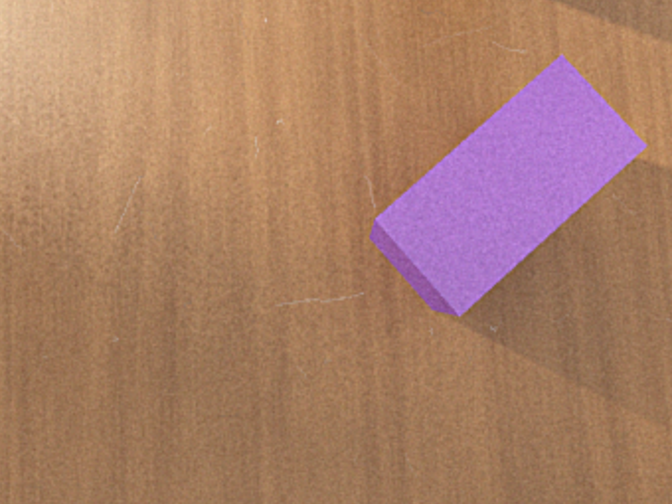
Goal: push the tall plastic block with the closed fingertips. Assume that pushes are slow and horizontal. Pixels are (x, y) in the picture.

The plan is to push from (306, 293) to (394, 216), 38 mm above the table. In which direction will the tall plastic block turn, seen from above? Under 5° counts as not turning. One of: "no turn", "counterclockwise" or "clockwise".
clockwise
